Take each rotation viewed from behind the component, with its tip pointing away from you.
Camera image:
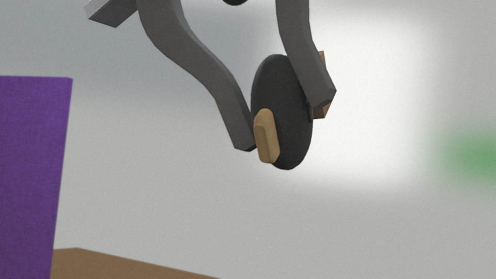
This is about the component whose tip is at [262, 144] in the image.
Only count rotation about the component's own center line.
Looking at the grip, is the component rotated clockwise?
no
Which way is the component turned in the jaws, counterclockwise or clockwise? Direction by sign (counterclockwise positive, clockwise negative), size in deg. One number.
26.1
